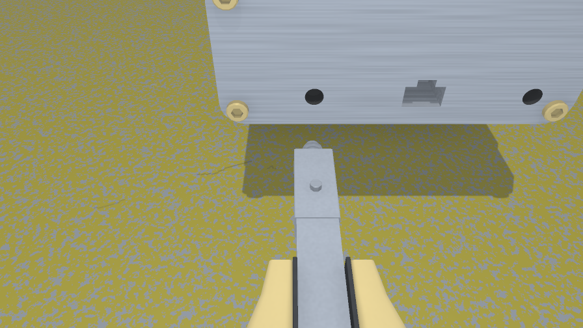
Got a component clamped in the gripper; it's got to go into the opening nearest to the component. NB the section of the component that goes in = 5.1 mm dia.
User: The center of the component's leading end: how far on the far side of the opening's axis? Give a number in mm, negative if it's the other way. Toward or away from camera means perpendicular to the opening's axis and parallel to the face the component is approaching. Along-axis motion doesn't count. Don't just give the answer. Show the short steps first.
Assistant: Tip at (312, 145), opening at (314, 96)
Gap along the axis ≈ 24.1 mm
Pushed straight in, it lands at (309, 95)
Its miss has a component of 1.9 px toward the camera
Scale that way ≈ 2.83 px/mm
Offset = 1.9 / 2.83 = 0.7 mm
=> -0.7
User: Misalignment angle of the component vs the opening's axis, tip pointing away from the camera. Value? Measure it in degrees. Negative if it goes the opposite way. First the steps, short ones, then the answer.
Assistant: If it were straight, the component would be seen about 39° from end-on
It's seen about 39° from end-on
Its rear end leans 39 - 39 = 0°
=> 0
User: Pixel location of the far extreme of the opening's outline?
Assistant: (314, 104)
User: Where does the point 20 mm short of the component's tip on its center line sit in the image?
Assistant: (315, 202)
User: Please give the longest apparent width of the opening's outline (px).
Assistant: 19
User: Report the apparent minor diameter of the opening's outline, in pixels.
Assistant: 16
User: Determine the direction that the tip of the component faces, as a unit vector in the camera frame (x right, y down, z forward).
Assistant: [0.00, -0.66, 0.75]
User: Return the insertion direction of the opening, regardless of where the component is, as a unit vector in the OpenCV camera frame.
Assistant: [0.00, -0.66, 0.75]
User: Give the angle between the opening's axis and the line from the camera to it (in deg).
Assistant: 32
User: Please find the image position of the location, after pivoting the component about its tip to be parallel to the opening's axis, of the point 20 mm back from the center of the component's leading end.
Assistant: (315, 202)
